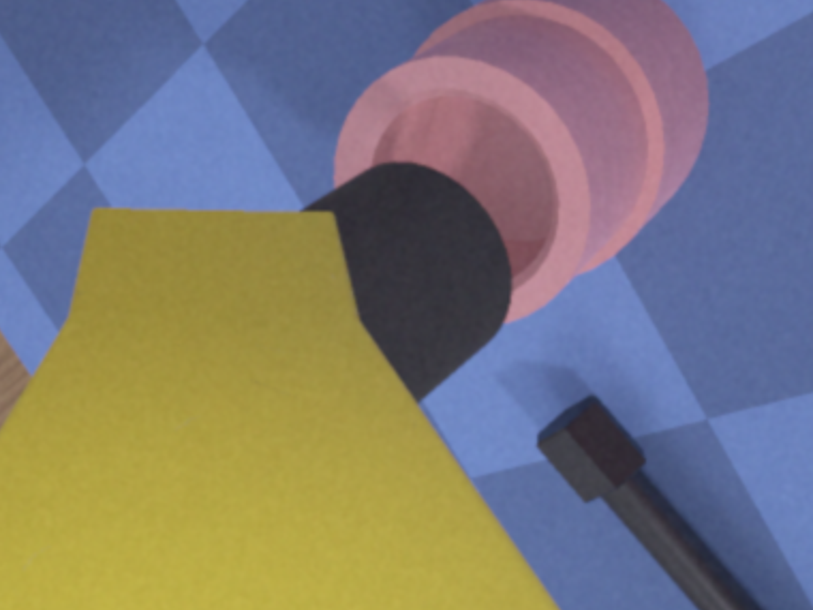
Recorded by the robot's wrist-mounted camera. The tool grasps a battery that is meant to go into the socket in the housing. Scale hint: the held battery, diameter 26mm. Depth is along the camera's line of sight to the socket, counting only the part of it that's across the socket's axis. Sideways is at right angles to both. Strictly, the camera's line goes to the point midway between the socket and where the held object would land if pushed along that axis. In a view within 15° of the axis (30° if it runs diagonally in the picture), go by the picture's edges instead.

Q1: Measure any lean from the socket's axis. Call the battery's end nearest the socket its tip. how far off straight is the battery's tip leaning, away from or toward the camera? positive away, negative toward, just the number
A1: -4.5°
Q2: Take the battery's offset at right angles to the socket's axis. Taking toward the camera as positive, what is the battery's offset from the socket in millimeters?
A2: 2.5 mm
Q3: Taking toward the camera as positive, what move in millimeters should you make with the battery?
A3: -2.5 mm
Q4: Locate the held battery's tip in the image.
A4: (418, 263)
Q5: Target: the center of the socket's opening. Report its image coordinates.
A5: (451, 200)
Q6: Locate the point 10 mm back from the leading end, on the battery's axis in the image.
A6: (369, 299)
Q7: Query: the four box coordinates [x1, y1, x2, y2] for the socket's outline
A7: [365, 99, 548, 292]
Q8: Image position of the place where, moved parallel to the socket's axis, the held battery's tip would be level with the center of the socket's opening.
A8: (480, 211)
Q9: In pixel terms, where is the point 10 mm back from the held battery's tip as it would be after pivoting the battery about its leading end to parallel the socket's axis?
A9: (375, 298)
